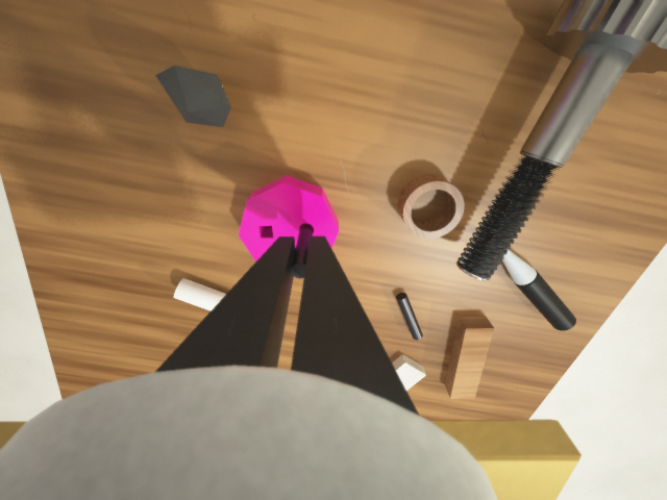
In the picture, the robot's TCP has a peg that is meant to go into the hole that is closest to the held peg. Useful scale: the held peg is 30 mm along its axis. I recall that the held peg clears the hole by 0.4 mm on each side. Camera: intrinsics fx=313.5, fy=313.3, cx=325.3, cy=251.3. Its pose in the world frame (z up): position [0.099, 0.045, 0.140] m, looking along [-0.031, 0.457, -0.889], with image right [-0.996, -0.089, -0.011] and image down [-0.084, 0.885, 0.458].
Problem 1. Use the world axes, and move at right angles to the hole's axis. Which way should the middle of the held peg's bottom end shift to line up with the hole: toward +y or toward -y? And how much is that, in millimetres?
0 mm
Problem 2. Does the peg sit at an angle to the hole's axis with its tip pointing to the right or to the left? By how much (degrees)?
Left, 0.2 degrees
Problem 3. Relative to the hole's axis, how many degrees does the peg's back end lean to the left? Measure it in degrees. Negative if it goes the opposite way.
-0.2
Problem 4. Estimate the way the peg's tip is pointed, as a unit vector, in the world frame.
[0.00, 0.00, -1.00]
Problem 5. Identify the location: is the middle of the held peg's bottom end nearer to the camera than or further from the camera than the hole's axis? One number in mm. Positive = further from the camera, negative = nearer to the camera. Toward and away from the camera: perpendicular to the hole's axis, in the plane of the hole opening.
0
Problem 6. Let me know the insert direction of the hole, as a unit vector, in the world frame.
[0.00, 0.00, -1.00]
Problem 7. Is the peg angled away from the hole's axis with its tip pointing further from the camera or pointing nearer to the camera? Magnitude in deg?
Further, 0.1 degrees
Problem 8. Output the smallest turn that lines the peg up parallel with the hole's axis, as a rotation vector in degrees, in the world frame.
[0, 0, 0]
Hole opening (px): x=306, y=230
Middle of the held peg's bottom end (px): x=305, y=235
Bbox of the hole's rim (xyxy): [298, 223, 313, 237]
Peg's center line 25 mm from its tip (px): x=300, y=264
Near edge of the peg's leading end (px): x=306, y=228
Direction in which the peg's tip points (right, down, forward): [0.01, -0.46, 0.89]
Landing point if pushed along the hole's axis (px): x=306, y=230
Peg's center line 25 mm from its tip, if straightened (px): x=300, y=264
